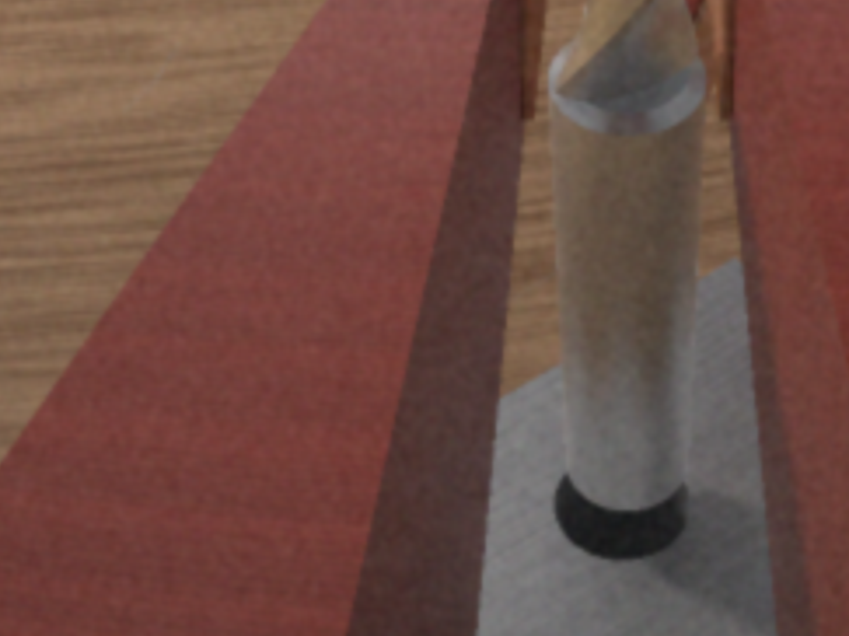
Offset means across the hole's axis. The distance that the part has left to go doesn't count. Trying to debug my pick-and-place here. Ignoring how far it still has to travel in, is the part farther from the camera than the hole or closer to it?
Farther
